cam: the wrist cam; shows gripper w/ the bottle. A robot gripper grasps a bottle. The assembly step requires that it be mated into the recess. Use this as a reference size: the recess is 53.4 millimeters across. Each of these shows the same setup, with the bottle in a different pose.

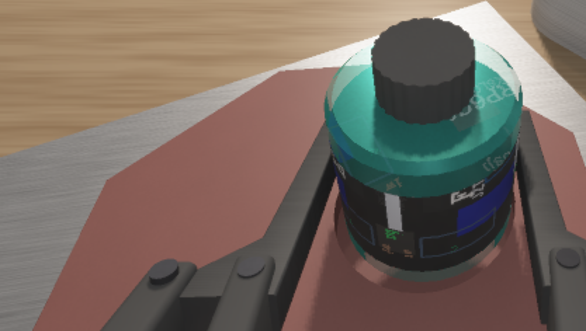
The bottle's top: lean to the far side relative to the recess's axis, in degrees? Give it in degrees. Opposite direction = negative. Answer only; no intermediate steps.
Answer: 0

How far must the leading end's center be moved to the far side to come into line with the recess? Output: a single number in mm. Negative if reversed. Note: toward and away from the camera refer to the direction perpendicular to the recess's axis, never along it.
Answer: 2.3

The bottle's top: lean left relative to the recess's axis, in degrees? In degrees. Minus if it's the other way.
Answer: 0

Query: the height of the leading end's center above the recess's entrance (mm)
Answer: 2.4 mm

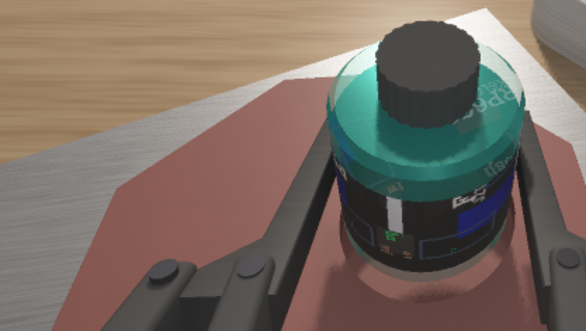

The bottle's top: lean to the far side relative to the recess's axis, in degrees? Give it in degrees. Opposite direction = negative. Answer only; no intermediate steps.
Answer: -1

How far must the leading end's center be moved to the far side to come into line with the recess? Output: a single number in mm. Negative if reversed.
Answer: 2.5

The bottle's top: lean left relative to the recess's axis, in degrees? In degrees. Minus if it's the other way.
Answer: -1

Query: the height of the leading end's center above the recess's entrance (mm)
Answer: 8.9 mm

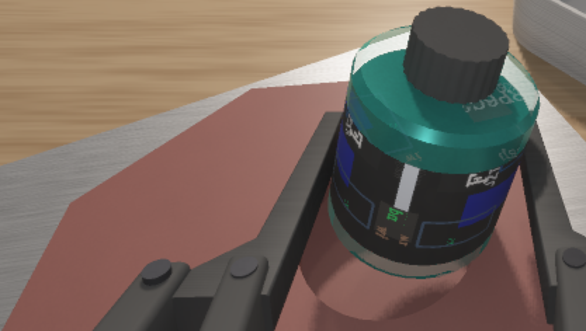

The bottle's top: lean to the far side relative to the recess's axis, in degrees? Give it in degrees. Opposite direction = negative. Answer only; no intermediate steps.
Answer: 6

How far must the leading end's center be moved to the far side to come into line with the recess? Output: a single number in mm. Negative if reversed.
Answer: 1.8

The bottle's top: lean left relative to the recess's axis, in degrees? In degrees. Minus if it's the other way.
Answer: -14

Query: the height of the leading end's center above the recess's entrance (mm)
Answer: 10.2 mm

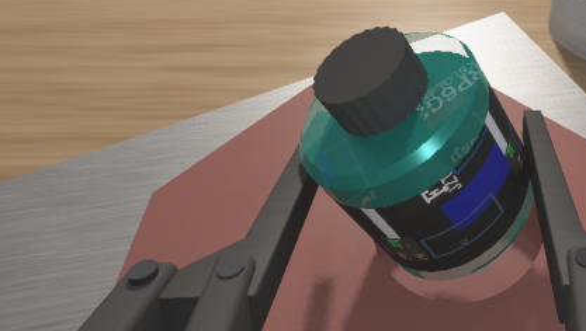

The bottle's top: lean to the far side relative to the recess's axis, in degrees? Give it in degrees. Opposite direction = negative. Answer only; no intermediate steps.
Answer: -1

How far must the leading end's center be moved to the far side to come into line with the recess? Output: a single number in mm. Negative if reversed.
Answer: 2.9

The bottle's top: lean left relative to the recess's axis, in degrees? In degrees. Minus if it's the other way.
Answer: 23

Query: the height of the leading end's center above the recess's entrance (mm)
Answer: 11.8 mm

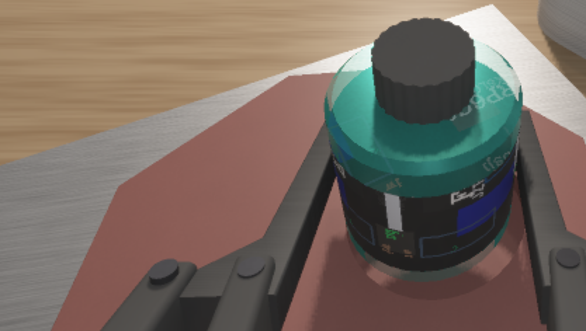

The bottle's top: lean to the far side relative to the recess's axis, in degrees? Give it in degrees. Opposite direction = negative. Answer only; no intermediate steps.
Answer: 0

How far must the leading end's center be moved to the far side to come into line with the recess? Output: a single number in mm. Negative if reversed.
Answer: 1.0

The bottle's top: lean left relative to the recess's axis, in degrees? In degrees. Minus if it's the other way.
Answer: 0

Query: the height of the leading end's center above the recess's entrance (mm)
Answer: 3.8 mm

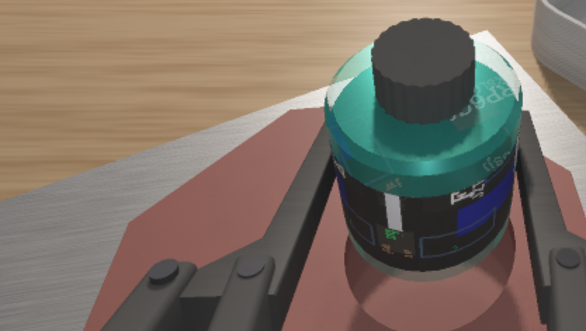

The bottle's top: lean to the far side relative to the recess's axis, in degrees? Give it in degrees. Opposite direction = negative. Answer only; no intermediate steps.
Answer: 0

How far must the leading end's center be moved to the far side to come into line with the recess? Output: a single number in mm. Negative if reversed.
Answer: 0.0

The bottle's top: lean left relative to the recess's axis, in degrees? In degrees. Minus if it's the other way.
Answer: 0

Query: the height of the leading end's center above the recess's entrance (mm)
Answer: 21.1 mm

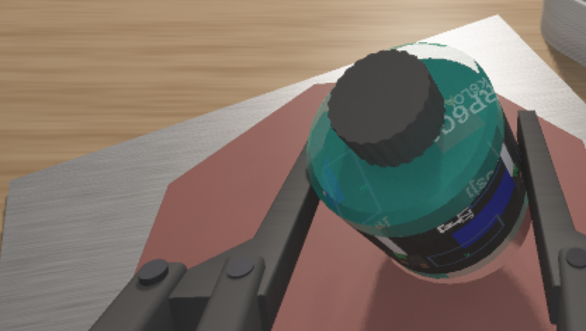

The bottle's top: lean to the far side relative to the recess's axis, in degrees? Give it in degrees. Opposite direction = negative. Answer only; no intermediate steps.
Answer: -12

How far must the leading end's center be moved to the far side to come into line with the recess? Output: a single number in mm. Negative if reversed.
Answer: 9.0

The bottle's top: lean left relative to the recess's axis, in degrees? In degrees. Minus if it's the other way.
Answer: 16

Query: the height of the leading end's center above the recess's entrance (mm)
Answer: 18.2 mm

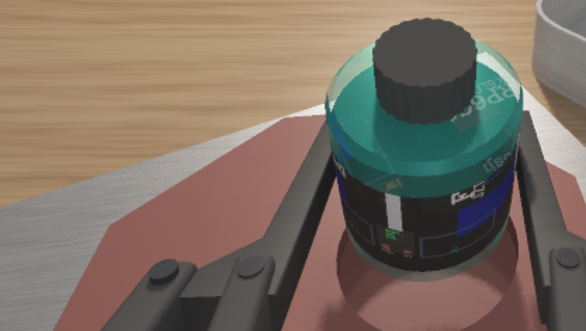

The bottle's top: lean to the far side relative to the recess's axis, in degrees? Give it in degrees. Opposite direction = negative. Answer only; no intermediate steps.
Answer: -7

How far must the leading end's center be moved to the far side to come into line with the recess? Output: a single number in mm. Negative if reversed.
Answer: -4.3

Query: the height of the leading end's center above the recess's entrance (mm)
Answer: 13.0 mm
